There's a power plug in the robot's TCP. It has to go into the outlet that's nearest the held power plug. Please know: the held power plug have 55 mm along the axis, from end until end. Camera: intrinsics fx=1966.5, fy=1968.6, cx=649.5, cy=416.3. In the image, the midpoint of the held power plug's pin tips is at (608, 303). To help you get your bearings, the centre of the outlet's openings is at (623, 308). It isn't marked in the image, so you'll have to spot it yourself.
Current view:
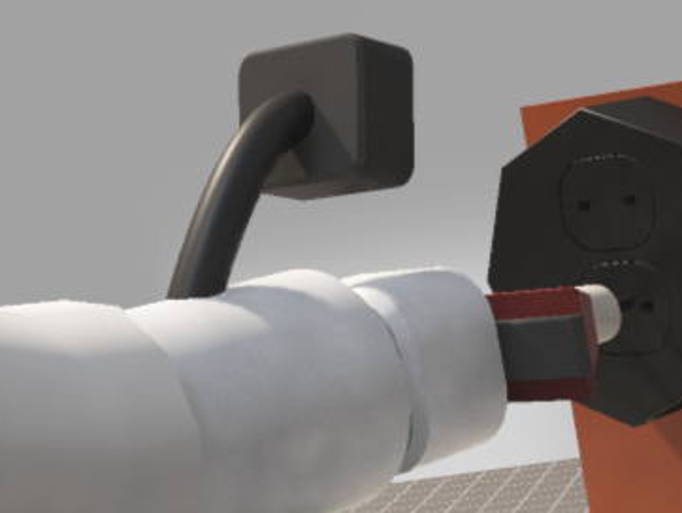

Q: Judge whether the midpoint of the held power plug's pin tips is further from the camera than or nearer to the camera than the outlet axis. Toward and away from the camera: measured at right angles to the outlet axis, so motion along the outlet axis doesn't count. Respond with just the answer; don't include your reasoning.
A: Further
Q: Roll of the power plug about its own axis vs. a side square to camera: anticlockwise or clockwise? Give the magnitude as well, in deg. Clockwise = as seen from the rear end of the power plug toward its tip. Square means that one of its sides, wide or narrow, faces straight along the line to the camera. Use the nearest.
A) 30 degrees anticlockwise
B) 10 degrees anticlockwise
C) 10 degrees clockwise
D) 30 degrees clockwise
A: C
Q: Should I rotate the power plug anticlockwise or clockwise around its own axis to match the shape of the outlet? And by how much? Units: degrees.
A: 0 degrees
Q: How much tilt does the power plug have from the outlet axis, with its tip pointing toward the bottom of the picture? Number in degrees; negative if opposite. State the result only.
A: 0
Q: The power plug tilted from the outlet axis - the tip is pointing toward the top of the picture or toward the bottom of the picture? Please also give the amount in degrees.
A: 0 degrees
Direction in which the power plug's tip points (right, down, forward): [0.58, -0.23, 0.78]
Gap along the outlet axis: 2.3 mm
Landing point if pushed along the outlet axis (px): (612, 302)
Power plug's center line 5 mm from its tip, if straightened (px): (599, 306)
